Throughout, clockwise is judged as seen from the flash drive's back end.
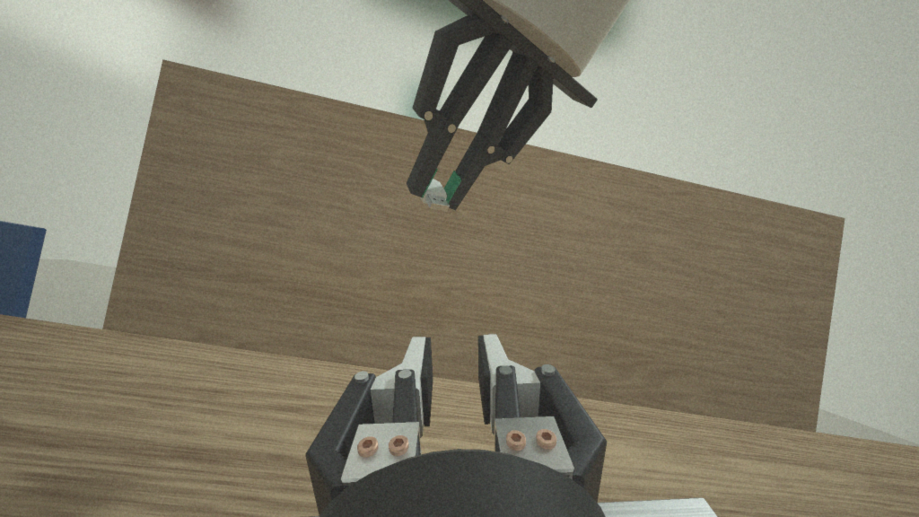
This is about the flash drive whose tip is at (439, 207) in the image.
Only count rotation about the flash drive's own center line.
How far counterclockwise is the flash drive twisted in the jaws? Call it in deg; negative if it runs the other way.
-10

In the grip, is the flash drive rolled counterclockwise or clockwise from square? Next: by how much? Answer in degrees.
clockwise, 10°
